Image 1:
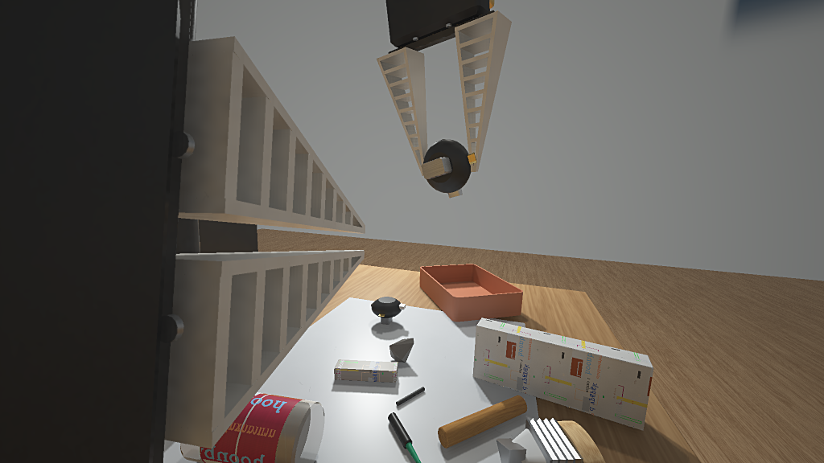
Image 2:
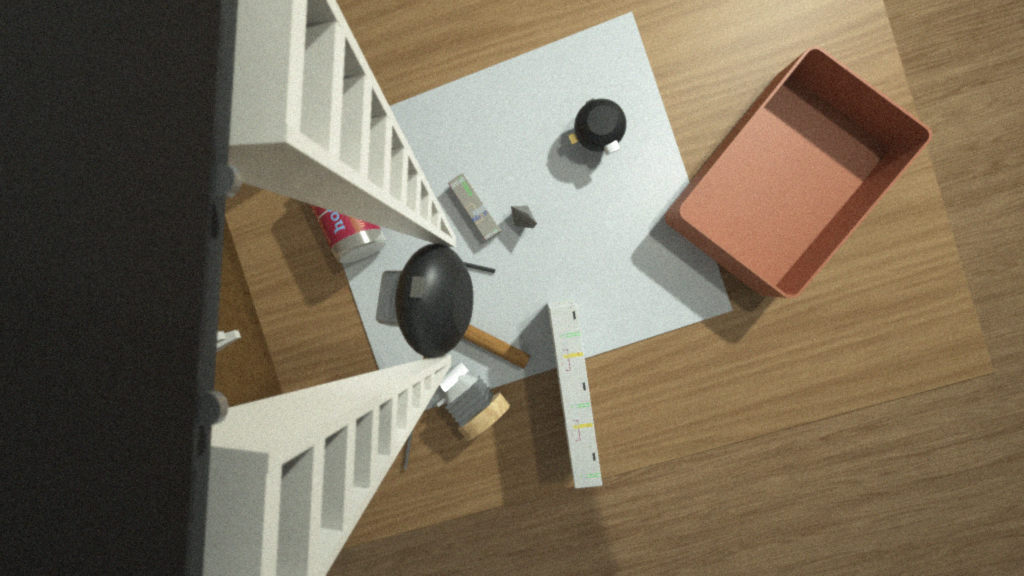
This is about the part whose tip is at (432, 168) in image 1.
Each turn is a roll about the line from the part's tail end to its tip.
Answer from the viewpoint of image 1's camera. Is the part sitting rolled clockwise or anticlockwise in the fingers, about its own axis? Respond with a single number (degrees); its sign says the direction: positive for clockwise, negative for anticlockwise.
-11
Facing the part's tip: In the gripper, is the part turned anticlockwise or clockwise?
anticlockwise
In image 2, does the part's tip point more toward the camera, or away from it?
away
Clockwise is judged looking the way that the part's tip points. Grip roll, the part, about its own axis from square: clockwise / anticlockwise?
clockwise
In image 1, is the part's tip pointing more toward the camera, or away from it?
toward
